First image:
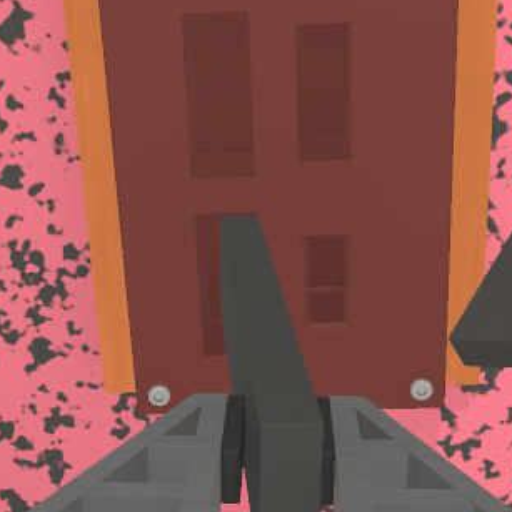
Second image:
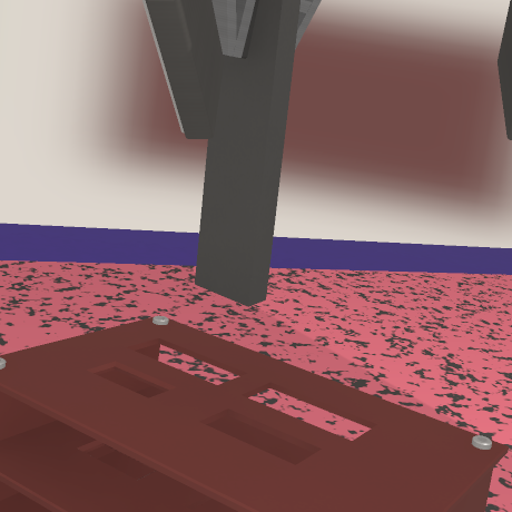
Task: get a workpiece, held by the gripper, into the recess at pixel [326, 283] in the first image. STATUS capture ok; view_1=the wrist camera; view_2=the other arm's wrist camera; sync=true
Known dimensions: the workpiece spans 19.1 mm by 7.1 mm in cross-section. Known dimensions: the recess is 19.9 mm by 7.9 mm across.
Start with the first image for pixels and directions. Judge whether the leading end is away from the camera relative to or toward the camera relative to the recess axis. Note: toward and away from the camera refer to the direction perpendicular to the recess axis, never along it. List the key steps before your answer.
The first image: leading end at (238, 264), recess at (326, 283)
The second image: leading end at (229, 292), recess at (131, 378)
Let g be the gap along the axis, d the offset away from the first image's camera, and s the offset to the right in the first image
s ≈ -17.9 mm
In the first image it looks -5.4 mm out along the axis: 0.38 g + 0.92 d + 0.1 s = -5.4
In the second image it looks 23.9 mm out along the axis: 0.92 g + 0.27 d - 0.28 s = 23.9
Solving: g = 24.7 mm, d = -14.1 mm
=> Toward
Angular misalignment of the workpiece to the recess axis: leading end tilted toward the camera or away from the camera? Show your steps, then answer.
If it were straight, the workpiece would be seen about 21° from end-on
It's seen about 19° from end-on
Its tail end leans 21 - 19 = 2° toward the camera, so its leading end points away from the camera
=> Away
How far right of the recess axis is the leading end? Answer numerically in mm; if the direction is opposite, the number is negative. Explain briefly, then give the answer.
Leading end at (238, 264), recess at (326, 283)
Gap along the axis ≈ 24.5 mm
Pushed straight in, it lands at (243, 223)
Its miss has a component of 82.8 px left
Scale that way ≈ 4.62 px/mm
Offset = 82.8 / 4.62 = 17.9 mm
=> -17.9
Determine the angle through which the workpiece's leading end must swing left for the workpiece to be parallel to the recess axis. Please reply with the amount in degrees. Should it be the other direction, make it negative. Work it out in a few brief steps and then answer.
Leading end at (238, 264)
50 mm back along its center line: (262, 373)
If it were straight, that would be at (225, 386)
The difference has a component of 37.9 px right
At about 6.84 px/mm, that's 37.9 / 6.84 = 5.5 mm
Its tail end leans asin(5.5 / 50) = 6° that way, so its leading end points left
=> -6
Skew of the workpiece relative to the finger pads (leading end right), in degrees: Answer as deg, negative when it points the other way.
-7
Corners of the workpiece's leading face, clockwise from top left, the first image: (219, 216), (257, 215), (257, 310), (220, 311)
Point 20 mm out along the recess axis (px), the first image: (330, 320)
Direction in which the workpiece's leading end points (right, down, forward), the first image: [-0.08, -0.34, 0.94]
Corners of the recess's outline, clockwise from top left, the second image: (92, 370), (115, 363), (170, 387), (148, 395)
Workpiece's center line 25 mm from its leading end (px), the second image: (239, 202)
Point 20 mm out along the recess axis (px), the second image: (140, 304)
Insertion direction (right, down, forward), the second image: [-0.16, 0.98, 0.12]
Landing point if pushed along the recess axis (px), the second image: (217, 379)
